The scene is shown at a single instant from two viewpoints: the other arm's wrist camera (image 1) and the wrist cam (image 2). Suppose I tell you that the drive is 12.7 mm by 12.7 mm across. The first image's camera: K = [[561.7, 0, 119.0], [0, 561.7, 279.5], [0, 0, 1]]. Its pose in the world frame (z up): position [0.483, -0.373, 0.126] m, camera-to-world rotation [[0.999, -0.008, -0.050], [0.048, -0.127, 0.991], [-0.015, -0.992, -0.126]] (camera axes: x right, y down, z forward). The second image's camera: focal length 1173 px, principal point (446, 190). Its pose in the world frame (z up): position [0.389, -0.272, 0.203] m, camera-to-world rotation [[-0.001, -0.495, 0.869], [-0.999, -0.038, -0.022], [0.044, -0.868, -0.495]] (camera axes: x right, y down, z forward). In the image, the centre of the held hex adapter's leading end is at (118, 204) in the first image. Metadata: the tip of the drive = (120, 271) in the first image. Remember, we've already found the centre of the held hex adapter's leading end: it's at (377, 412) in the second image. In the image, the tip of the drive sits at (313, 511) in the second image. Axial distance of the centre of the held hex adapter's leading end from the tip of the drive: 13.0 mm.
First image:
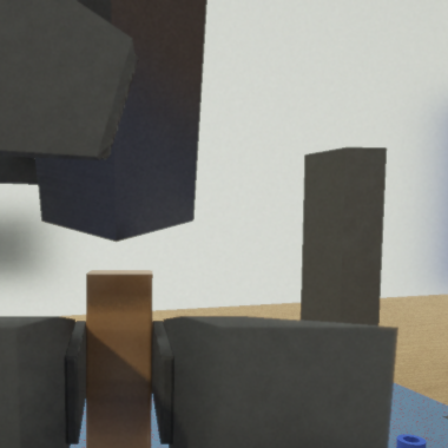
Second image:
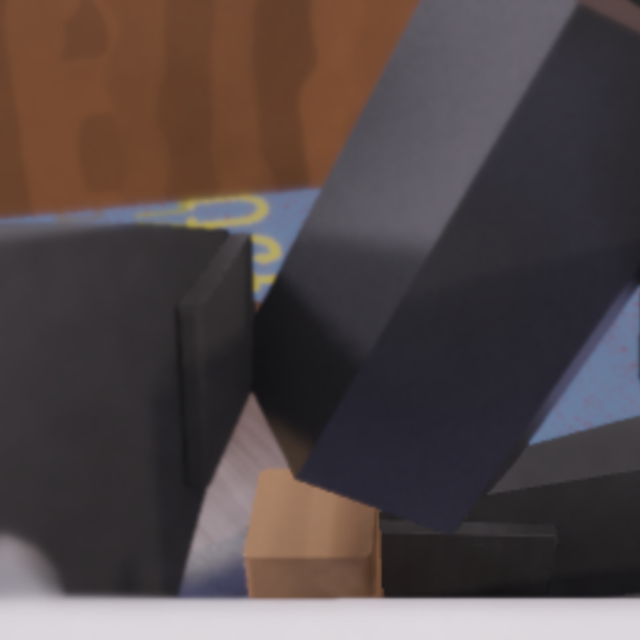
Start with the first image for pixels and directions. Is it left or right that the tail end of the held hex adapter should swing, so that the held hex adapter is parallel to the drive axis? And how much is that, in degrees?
1° right

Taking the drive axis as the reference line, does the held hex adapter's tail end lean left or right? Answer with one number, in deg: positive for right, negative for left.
-1

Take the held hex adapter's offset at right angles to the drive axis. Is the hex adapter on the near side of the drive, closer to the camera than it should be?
Yes

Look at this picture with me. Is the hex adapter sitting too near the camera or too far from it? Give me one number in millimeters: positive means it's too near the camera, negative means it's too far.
+7.1 mm

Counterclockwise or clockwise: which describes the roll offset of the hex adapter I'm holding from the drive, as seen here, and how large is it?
Clockwise, 29°.

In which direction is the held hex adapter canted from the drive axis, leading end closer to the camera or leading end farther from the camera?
Farther

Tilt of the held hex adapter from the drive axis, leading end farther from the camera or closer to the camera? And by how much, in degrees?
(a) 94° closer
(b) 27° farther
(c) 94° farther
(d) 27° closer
b
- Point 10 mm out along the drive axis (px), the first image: (120, 221)
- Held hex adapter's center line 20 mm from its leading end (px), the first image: (116, 92)
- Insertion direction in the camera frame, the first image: [0.00, 1.00, 0.08]
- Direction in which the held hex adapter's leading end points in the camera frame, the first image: [0.02, 0.85, 0.53]
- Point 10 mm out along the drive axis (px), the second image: (307, 436)
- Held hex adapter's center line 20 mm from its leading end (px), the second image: (472, 257)
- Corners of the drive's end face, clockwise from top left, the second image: (260, 469), (377, 468), (371, 557), (242, 557)
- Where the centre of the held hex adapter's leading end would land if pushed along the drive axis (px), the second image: (381, 511)
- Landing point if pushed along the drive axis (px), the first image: (118, 274)

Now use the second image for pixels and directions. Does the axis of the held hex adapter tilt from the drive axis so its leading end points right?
No

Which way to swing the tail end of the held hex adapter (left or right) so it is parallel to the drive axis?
Left
